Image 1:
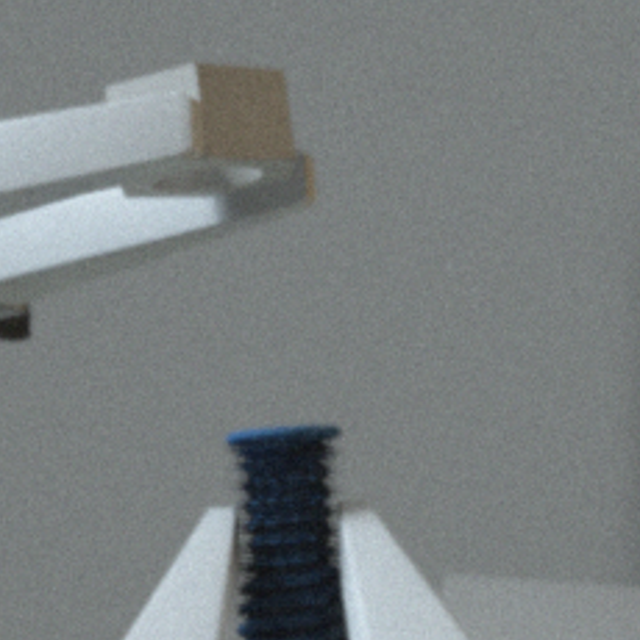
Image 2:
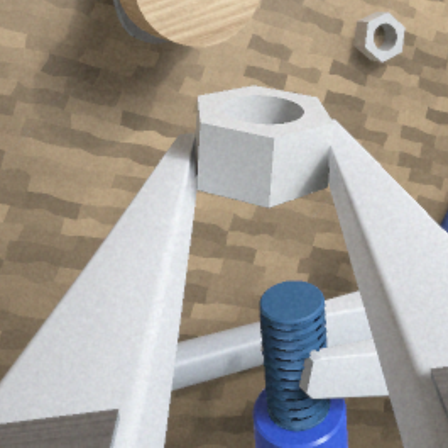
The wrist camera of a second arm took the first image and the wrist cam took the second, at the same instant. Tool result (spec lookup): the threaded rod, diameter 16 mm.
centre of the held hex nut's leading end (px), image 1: (208, 180)
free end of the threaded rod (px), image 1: (283, 430)
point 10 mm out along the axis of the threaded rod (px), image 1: (279, 356)
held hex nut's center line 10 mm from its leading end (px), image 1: (199, 115)
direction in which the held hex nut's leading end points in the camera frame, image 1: [0.14, 0.99, -0.07]
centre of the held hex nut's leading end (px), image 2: (258, 172)
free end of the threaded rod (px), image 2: (291, 299)
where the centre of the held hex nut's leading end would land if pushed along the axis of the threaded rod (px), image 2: (271, 343)
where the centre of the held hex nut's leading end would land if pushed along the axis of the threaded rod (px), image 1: (221, 441)
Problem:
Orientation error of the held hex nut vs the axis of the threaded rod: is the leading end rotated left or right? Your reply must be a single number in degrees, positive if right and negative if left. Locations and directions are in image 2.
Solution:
-8
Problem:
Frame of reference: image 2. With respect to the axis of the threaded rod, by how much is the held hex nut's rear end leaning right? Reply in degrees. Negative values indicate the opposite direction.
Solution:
+8
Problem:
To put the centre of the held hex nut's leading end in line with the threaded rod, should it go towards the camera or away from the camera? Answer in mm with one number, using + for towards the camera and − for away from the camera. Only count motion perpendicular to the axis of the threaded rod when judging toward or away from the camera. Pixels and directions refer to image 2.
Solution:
-14.0
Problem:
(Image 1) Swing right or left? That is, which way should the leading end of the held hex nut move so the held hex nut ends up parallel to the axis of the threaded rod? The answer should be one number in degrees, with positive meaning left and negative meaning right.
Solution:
+5
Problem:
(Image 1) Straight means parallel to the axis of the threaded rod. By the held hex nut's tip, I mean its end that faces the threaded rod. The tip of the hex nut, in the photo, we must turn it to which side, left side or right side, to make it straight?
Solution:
left
